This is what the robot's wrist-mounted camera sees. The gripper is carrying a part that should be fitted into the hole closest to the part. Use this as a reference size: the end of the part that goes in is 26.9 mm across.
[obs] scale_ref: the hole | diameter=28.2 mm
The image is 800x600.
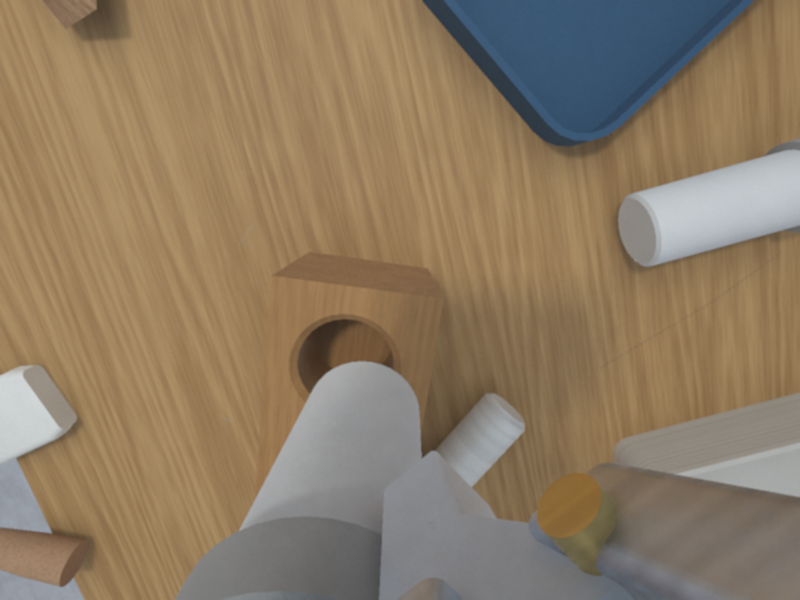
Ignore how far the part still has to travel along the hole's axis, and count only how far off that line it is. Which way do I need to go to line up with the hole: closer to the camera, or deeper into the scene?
Closer to the camera.
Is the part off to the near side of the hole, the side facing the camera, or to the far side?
far
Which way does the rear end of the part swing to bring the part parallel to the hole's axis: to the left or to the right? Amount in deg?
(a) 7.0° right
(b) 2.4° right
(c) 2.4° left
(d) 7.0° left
b
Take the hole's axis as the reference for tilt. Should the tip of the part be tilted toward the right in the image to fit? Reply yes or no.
no
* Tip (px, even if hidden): x=363, y=412
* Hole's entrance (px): x=345, y=368
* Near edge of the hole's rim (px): x=354, y=322
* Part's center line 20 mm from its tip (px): x=353, y=459
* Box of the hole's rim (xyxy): [296, 321, 394, 412]
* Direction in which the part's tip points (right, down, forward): [0.02, -0.21, 0.98]
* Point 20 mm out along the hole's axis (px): x=336, y=399
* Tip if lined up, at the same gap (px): x=336, y=401
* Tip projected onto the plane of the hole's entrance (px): x=368, y=377
